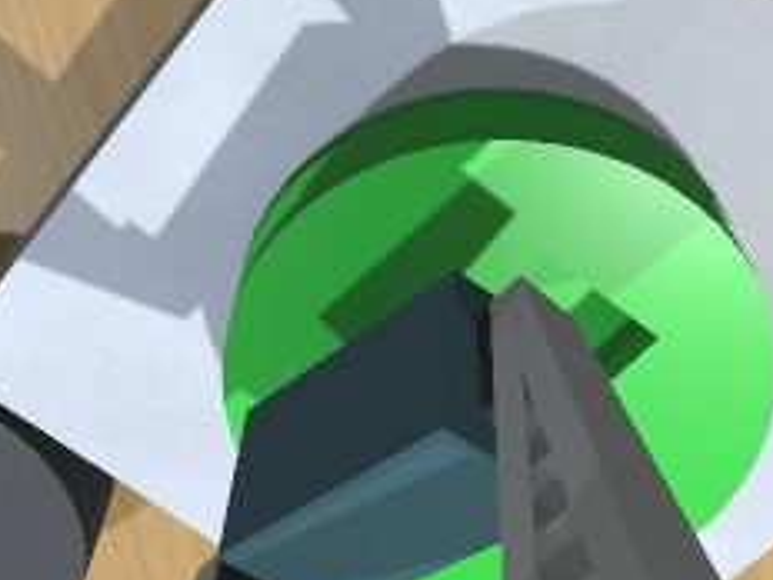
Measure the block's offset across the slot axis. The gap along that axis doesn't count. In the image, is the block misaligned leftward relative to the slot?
Yes
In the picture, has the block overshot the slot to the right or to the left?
It has overshot to the left.
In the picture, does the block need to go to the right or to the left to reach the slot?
It needs to go to the right.
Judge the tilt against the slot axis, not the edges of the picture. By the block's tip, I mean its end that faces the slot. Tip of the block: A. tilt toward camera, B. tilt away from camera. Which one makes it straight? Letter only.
B
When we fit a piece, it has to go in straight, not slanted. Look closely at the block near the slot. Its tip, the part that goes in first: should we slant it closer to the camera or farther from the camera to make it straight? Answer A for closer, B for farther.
B
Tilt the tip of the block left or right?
Left
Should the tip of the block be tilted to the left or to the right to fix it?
The tip should be tilted to the left.
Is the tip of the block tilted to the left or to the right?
The tip is tilted to the right.
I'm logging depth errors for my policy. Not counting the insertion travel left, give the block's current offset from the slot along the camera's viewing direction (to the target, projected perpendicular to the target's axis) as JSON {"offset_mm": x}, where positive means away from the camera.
{"offset_mm": -12.9}
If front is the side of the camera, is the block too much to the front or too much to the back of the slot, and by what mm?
Too much to the front, 12.9 mm.
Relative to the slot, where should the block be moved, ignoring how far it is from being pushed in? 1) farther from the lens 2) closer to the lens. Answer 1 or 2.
1
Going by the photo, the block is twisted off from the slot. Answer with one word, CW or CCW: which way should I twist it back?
CCW
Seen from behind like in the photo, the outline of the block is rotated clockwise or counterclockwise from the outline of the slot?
clockwise
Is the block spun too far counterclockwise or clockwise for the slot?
Clockwise
